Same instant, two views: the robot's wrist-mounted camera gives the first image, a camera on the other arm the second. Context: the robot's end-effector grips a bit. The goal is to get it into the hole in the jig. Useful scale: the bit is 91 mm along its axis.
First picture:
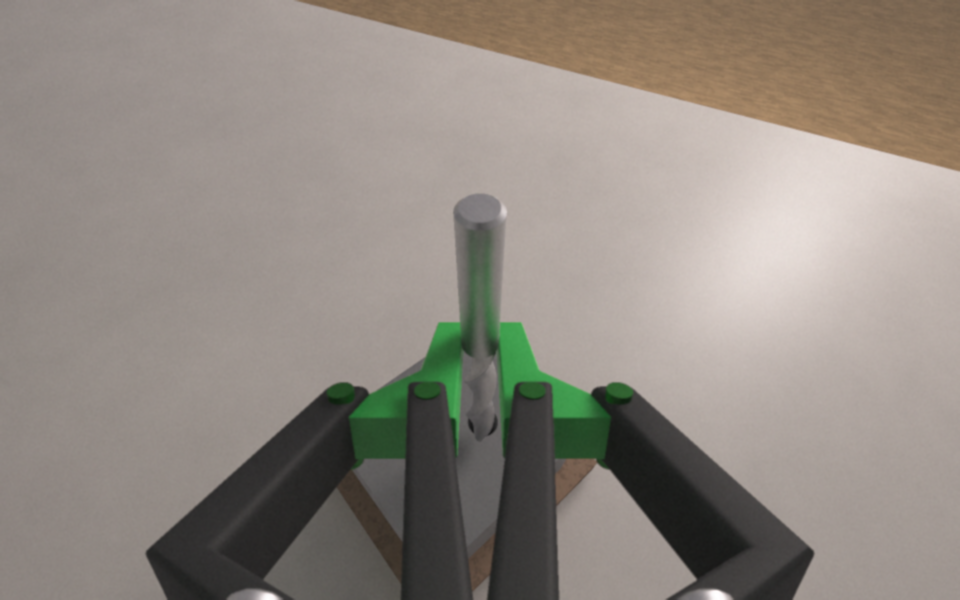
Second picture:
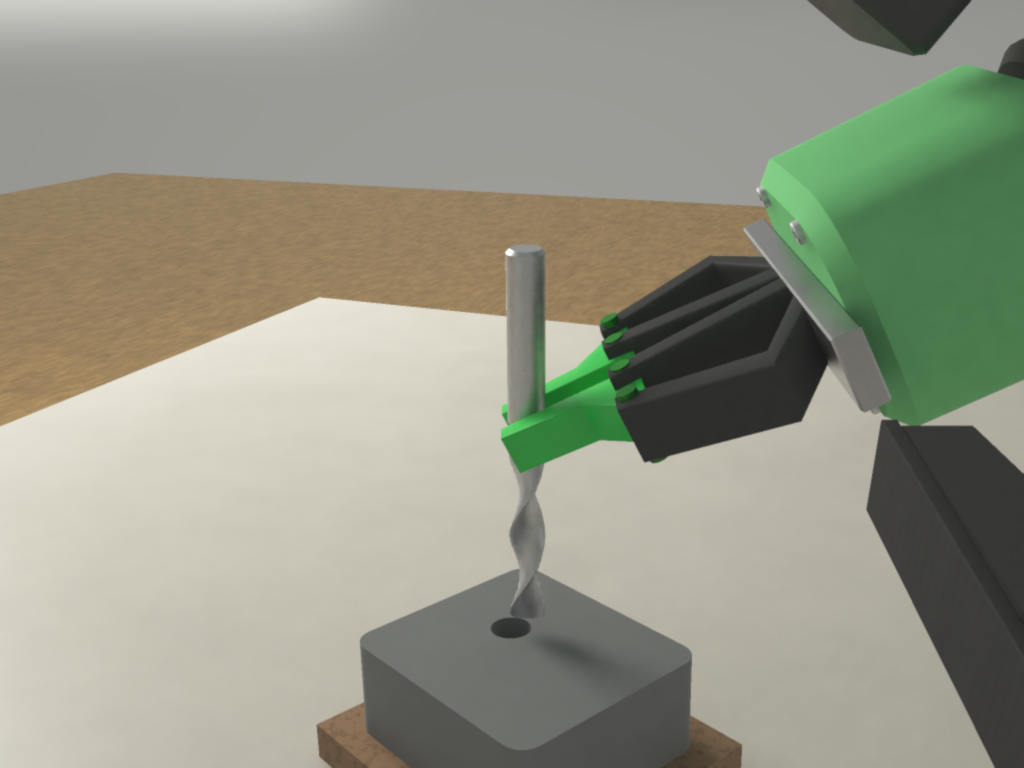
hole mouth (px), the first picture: (482, 421)
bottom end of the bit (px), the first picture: (479, 428)
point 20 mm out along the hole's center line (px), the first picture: (486, 394)
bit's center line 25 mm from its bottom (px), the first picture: (479, 393)
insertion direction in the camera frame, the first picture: [-0.05, 0.62, 0.79]
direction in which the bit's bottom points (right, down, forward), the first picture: [0.00, 0.61, 0.80]
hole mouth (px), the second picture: (511, 627)
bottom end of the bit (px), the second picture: (527, 614)
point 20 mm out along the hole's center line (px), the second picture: (509, 553)
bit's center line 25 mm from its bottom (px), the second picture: (527, 522)
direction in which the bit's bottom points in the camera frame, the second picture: [0.01, 0.93, 0.35]
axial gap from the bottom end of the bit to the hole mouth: 4.4 mm
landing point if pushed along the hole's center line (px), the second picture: (528, 630)
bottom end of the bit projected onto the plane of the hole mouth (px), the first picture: (479, 434)

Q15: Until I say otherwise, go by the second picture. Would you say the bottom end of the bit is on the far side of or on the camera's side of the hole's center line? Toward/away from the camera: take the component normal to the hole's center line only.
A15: camera's side

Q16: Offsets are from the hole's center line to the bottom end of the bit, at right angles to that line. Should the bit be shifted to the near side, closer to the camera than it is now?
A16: No

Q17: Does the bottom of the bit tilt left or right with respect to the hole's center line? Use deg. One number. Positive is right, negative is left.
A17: -1

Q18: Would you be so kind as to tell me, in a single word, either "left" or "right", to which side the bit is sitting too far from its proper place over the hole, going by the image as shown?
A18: right

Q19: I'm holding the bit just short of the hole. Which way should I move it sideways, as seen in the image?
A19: Left.

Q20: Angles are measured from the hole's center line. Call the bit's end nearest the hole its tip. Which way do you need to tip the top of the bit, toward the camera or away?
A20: away

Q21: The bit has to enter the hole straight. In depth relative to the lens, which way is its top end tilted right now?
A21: Toward the lens
